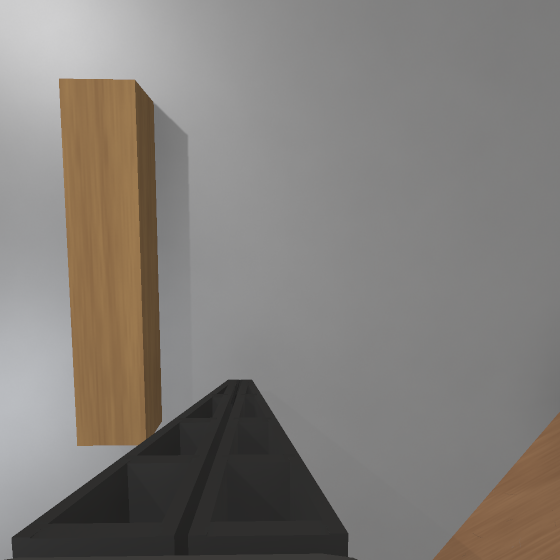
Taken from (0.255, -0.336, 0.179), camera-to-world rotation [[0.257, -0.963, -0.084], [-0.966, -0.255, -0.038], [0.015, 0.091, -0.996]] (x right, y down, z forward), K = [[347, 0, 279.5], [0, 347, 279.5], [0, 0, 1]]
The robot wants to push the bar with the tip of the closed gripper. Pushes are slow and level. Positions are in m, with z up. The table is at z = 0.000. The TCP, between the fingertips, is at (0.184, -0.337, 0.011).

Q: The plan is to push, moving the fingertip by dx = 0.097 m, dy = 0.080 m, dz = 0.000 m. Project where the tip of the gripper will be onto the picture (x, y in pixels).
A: (124, 151)

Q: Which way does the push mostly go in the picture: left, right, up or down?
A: up

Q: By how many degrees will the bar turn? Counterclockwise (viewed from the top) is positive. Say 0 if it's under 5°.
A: 10
